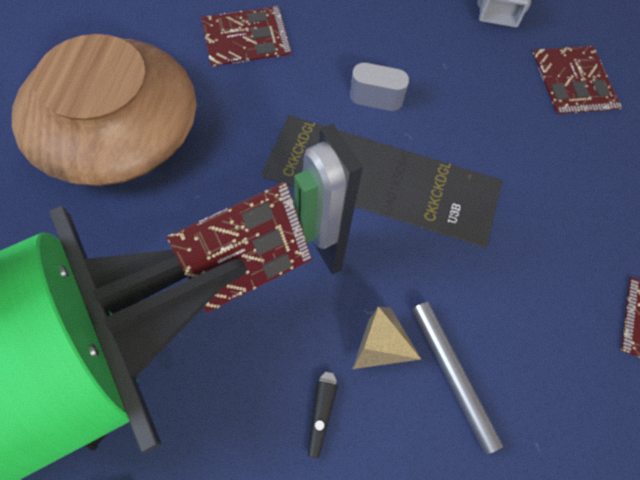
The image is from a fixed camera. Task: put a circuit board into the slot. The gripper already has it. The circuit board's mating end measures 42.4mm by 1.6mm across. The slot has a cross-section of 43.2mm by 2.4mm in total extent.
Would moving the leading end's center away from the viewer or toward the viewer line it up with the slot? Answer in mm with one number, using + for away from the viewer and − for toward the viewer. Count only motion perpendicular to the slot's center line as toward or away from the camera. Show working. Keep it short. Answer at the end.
Leading end at (299, 222), slot at (298, 213)
Gap along the axis ≈ 0.8 mm
Pushed straight in, it lands at (301, 222)
Its miss has a component of 1.5 px away from the viewer
Scale that way ≈ 0.53 px/mm
Offset = 1.5 / 0.53 = 2.8 mm
Answer: -2.8
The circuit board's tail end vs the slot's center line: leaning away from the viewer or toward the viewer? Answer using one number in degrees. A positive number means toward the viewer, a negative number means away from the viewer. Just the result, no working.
-2
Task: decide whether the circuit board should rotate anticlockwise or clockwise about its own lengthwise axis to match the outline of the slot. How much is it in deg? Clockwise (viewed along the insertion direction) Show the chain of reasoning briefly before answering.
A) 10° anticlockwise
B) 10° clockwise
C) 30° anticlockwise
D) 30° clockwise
Across its leading end, its midline runs from (286, 182) to (311, 258)
Matched to the slot, that would run from (298, 199) to (300, 242)
So it's rolled about 30° anticlockwise
Answer: D
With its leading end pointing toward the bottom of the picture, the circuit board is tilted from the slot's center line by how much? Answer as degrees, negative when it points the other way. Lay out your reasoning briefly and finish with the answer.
Leading end at (299, 222)
50 mm back along its center line: (191, 274)
If it were straight, that would be at (191, 274)
The difference has a component of 1.0 px toward the bottom of the picture
At about 2.44 px/mm, that's 1.0 / 2.44 = 0.4 mm
Its tail end leans asin(0.4 / 50) = 0° that way
Answer: 0
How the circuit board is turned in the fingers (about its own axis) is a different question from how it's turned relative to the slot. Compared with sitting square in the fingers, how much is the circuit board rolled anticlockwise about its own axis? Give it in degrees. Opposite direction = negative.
30
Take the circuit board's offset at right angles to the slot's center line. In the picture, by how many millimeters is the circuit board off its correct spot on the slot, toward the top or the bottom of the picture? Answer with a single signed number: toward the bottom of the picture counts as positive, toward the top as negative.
+3.8 mm
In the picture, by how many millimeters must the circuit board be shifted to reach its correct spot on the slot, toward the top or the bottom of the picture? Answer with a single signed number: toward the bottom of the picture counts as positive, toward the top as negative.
-3.8 mm
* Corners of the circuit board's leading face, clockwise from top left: (285, 182), (287, 183), (312, 259), (310, 257)
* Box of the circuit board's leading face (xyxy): [285, 182, 312, 259]
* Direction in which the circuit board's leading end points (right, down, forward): [0.88, -0.43, 0.20]
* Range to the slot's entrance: 22.9 cm
